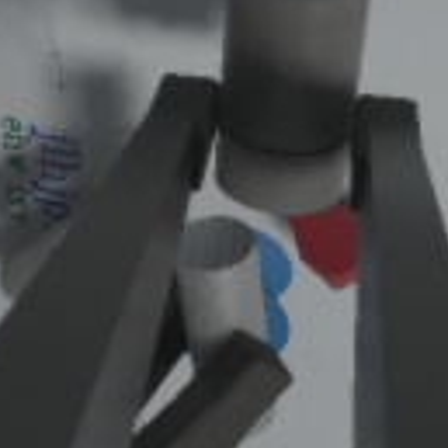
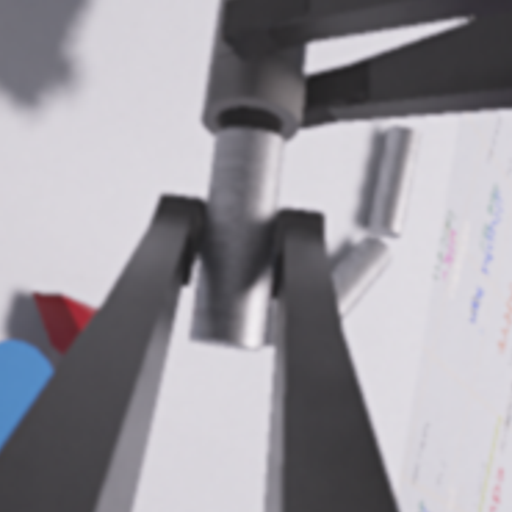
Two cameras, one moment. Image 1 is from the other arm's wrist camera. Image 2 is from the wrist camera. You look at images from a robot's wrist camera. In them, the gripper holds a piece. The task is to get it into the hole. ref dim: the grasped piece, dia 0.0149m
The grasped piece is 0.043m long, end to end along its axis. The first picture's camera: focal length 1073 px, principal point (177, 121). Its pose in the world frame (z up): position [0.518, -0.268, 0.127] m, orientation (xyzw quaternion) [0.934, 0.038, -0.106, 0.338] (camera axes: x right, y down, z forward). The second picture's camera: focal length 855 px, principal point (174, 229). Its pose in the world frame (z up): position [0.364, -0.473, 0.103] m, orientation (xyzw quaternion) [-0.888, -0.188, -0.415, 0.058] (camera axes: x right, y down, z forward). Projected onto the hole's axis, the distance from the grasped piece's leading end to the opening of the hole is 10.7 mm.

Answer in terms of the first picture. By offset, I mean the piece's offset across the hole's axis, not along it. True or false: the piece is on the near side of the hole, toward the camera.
True

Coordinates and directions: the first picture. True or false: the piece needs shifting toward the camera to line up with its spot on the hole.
False

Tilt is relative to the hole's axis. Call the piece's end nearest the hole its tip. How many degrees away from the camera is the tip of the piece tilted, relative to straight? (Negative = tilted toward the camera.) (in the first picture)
-5°

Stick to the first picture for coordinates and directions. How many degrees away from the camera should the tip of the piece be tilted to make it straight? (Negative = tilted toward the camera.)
5°

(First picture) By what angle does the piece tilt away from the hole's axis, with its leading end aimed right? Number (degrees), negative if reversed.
-9

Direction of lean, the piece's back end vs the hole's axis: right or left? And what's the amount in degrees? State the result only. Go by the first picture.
9 degrees right
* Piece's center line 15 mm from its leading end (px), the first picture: (222, 305)
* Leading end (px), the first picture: (214, 242)
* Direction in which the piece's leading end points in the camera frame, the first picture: [-0.13, -0.83, -0.54]
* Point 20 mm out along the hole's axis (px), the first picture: (270, 269)
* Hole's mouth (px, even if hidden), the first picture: (279, 177)
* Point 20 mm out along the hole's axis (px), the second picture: (239, 203)
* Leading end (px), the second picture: (249, 140)
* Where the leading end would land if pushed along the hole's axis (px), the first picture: (217, 191)
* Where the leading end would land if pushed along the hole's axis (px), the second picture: (255, 96)

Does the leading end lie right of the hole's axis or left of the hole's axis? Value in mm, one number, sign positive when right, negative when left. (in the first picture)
-10
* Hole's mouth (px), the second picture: (249, 124)
